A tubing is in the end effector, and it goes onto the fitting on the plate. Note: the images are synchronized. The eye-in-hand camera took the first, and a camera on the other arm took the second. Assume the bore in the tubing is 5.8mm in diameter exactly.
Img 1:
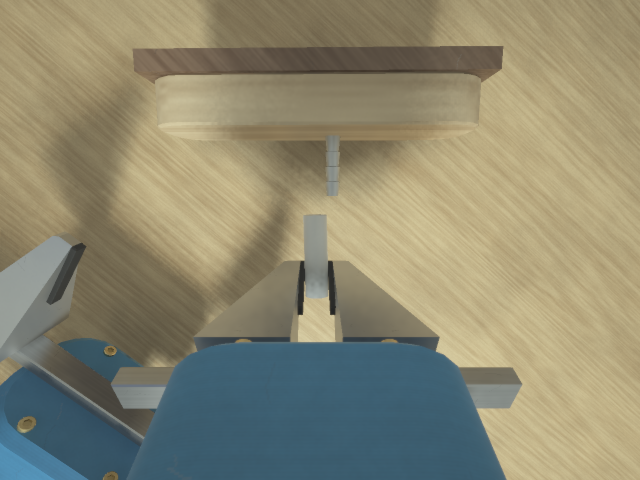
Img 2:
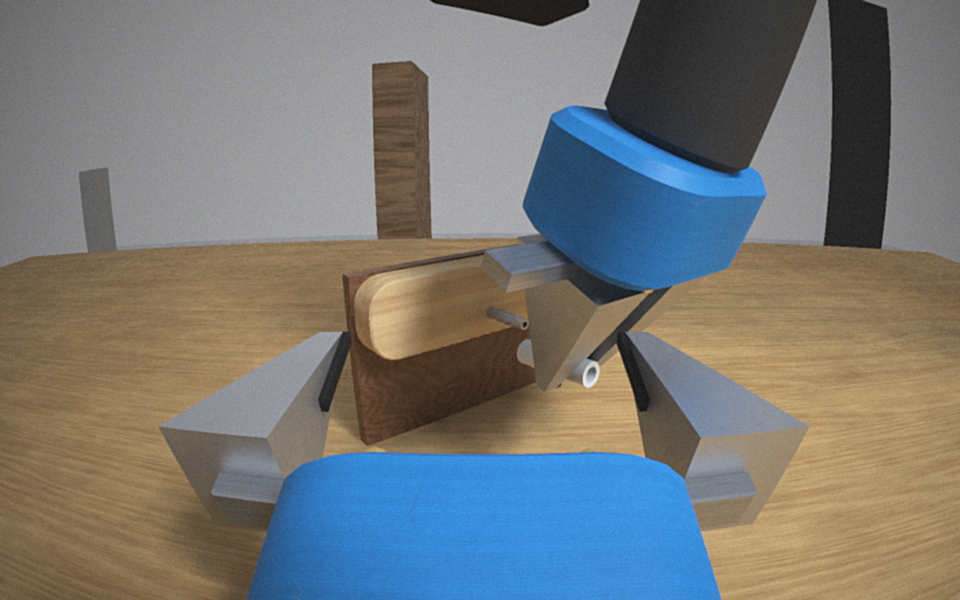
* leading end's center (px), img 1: [314, 214]
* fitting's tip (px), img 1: [332, 195]
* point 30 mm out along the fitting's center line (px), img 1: [331, 275]
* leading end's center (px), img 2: [525, 351]
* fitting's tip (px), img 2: [524, 324]
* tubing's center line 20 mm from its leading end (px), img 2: [564, 364]
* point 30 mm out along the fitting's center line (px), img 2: [581, 345]
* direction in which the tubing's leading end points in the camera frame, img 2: [-0.65, -0.18, 0.74]
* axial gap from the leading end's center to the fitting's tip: 7.4 mm
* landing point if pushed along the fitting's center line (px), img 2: [512, 345]
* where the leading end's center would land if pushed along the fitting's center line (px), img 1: [314, 195]
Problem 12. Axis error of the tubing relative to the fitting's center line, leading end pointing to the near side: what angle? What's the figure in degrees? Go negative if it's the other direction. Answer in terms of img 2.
1
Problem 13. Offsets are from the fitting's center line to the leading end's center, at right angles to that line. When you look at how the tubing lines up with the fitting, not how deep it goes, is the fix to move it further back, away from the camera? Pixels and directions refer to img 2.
Yes
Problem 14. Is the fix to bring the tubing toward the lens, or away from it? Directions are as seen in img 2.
Away from the lens, 2.2 mm.
